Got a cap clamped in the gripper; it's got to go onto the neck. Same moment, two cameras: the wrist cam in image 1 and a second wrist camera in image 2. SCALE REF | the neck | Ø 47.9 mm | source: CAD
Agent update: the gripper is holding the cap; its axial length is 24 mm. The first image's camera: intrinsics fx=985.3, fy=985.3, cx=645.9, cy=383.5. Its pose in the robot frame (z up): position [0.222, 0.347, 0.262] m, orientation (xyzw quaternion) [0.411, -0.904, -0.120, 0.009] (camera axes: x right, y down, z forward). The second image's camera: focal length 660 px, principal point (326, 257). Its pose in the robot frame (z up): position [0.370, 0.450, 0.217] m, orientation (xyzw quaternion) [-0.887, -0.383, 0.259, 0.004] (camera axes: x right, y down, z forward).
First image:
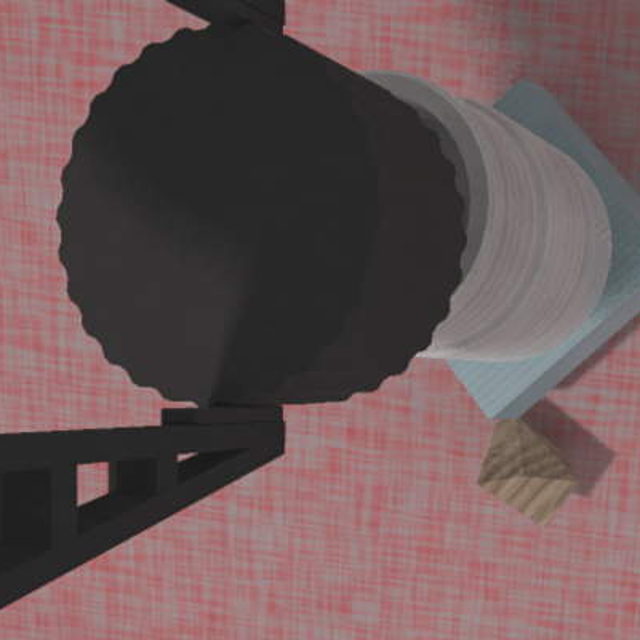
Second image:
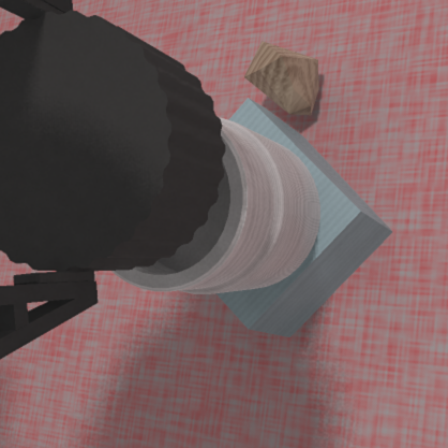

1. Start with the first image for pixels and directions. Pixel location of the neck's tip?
(367, 205)
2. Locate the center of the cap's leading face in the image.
(317, 240)
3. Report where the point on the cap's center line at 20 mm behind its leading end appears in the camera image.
(232, 219)
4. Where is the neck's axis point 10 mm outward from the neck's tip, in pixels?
(333, 194)
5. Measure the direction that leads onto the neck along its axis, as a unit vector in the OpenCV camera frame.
[0.27, 0.00, 0.96]
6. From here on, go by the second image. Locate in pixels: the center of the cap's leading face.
(123, 159)
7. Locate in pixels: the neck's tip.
(159, 198)
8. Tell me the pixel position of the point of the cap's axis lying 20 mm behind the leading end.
(68, 145)
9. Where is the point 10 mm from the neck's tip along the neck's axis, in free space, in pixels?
(138, 195)
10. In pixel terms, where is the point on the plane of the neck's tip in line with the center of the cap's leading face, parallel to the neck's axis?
(156, 167)
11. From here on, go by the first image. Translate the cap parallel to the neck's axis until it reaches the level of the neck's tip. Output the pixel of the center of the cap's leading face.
(367, 252)
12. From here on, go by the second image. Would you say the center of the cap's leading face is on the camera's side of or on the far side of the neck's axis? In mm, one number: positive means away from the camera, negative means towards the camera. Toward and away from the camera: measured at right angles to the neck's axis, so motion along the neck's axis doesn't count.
2.7
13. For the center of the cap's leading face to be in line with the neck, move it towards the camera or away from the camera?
towards
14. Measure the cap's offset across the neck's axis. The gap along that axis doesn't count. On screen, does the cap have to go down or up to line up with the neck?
Down
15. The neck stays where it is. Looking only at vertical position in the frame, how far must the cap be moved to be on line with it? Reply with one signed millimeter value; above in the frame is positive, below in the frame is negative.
-7.6 mm
